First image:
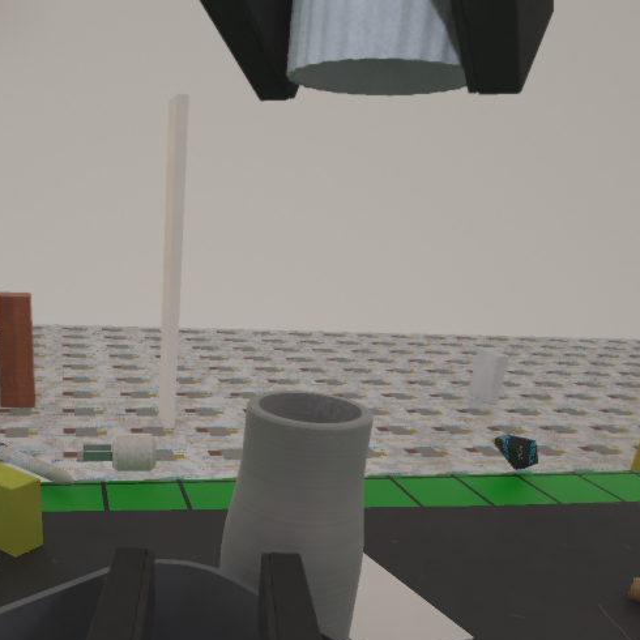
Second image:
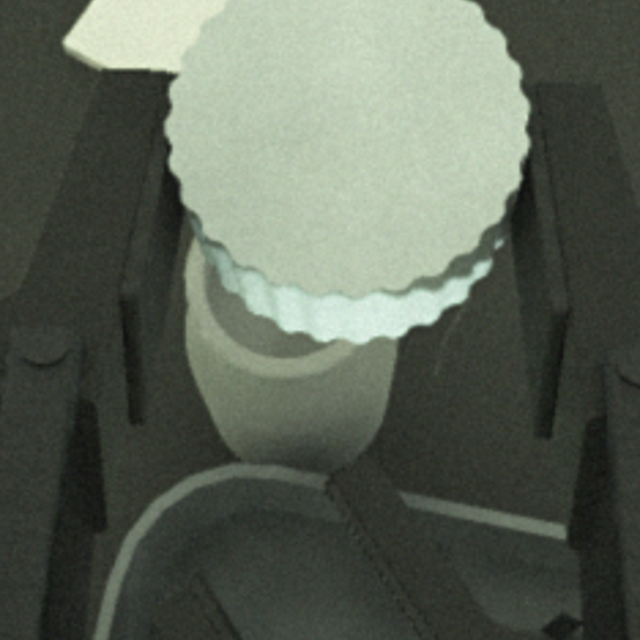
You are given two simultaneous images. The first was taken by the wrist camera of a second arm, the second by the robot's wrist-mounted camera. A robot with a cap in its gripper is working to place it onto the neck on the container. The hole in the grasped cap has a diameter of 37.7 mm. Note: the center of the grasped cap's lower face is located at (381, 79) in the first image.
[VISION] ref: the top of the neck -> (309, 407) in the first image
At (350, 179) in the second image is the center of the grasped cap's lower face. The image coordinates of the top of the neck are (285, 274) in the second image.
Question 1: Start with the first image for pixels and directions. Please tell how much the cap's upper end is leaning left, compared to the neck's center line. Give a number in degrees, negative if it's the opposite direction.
1.0
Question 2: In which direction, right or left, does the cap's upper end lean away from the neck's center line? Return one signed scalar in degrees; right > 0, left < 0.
-1.0
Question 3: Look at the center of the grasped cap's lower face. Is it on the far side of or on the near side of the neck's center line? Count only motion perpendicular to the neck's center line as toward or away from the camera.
Near side
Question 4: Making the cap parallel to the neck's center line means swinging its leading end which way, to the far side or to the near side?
Far side
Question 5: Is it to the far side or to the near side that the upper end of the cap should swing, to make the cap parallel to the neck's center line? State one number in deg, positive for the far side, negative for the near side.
-1.6
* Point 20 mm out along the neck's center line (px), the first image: (318, 336)
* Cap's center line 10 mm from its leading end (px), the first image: (388, 24)
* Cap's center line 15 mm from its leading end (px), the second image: (348, 137)
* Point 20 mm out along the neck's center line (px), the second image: (282, 244)
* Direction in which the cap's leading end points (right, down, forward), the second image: [0.03, 0.45, 0.89]
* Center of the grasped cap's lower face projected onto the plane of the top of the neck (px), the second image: (345, 317)
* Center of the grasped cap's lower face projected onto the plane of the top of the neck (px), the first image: (331, 421)
